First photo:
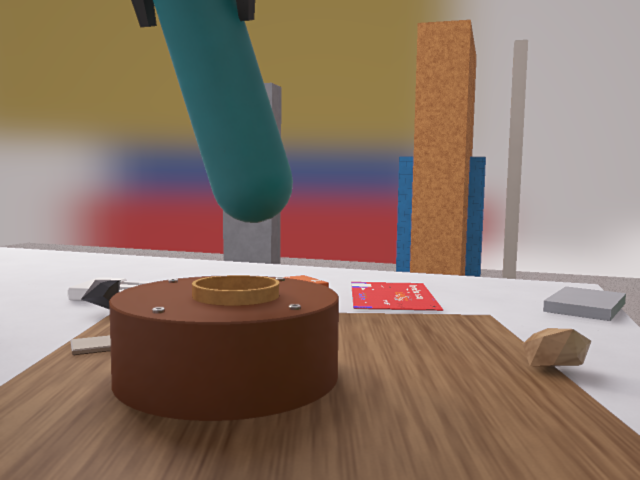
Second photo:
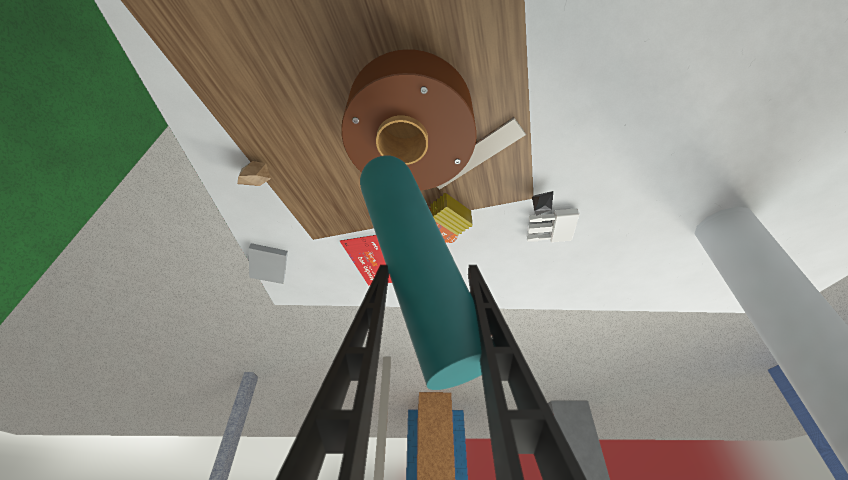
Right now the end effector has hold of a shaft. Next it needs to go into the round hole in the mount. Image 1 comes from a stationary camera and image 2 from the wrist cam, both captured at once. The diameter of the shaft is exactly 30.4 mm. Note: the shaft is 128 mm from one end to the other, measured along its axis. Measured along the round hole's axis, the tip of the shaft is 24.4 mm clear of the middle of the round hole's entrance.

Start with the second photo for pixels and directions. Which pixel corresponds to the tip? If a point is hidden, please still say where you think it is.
(380, 166)

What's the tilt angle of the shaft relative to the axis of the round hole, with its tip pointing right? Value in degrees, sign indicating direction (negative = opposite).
-19.0

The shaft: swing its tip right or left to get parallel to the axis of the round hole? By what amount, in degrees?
Right, 19.0°

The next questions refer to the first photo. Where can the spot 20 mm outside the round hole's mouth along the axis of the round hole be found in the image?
(236, 230)

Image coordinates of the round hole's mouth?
(236, 282)

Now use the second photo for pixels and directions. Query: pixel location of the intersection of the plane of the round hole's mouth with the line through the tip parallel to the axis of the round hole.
(383, 142)

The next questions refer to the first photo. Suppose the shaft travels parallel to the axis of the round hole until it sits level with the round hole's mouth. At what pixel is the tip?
(264, 284)

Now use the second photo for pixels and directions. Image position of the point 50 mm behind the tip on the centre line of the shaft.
(404, 226)

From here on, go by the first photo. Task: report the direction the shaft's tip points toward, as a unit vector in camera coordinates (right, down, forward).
[0.30, 0.95, 0.00]

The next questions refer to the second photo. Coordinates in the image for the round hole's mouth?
(402, 143)

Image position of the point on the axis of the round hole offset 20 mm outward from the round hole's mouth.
(400, 163)

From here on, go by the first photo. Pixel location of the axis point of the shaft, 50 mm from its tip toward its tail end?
(224, 93)

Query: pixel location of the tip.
(264, 220)

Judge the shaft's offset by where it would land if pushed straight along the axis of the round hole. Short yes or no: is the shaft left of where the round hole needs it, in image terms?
No

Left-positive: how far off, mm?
-10.7 mm
